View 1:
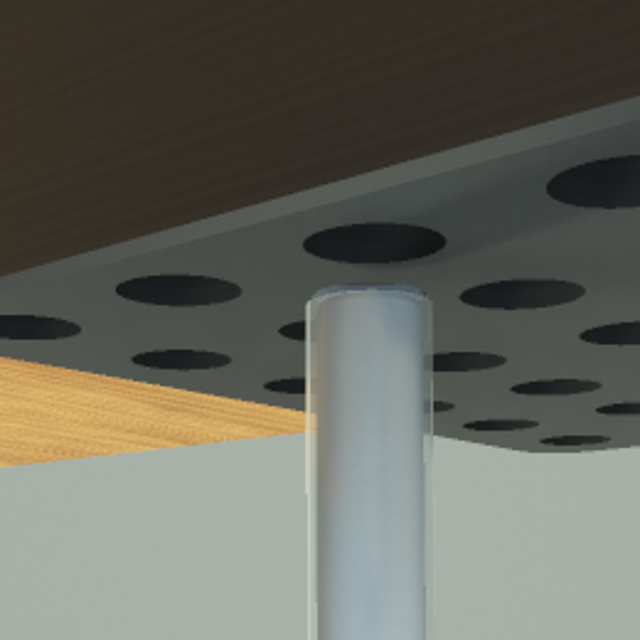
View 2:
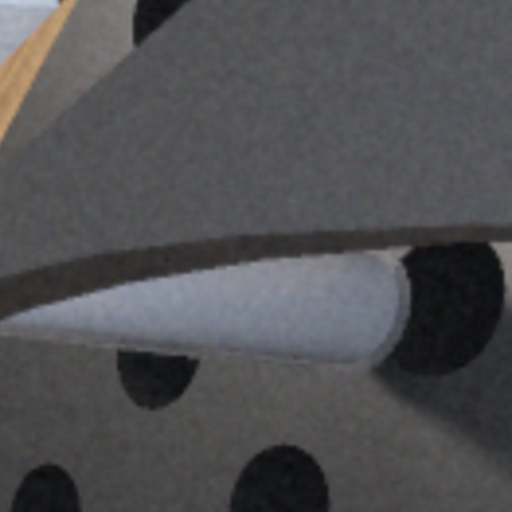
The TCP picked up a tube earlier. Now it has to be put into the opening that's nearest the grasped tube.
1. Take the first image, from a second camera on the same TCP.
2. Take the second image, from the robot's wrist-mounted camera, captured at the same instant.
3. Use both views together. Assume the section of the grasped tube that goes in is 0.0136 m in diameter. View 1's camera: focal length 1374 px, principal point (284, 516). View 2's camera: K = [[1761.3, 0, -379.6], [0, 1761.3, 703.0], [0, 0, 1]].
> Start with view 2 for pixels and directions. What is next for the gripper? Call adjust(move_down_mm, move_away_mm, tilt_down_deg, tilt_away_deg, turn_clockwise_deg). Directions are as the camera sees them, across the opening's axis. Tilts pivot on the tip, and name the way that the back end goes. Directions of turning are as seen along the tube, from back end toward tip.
adjust(-1.7, -6.2, 0, 0, 0)
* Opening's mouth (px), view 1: (374, 244)
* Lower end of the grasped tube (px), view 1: (369, 296)
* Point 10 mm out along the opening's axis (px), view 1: (375, 338)
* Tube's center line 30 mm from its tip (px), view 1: (370, 572)
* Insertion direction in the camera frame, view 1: [-0.01, -1.00, 0.08]
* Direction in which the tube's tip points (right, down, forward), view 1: [0.00, -1.00, 0.09]
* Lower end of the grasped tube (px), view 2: (362, 310)
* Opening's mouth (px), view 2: (440, 303)
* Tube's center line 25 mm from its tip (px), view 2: (180, 285)
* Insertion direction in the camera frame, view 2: [0.90, 0.00, 0.43]
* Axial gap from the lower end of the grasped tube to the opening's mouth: 0.0039 m
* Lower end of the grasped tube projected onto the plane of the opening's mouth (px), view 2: (389, 313)
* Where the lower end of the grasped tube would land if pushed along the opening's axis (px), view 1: (368, 260)
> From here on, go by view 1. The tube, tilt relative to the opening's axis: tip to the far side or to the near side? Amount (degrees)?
0°
